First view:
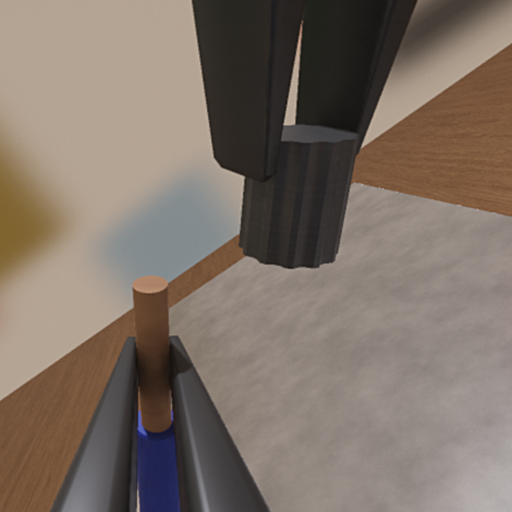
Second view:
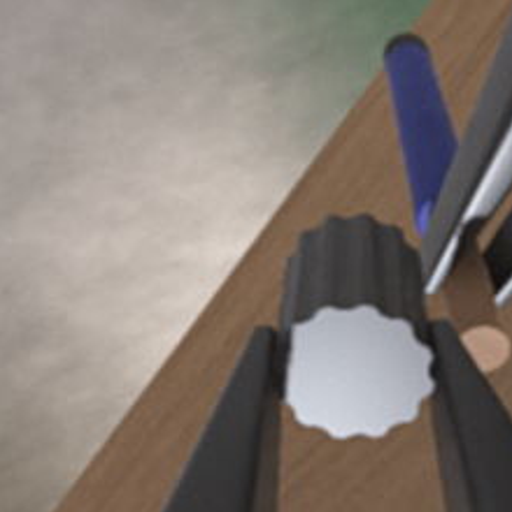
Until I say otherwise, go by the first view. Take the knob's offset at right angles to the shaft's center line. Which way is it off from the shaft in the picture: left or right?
Right

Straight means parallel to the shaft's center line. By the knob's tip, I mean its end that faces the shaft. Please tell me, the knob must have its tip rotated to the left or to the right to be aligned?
To the right.

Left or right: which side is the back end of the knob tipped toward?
Right

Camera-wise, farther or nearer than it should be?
Nearer

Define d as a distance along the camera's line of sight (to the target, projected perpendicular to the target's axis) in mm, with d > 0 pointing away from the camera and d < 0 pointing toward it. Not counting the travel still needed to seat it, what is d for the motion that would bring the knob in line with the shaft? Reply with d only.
5.4

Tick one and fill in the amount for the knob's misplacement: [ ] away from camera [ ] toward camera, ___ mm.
Toward camera, 5.4 mm
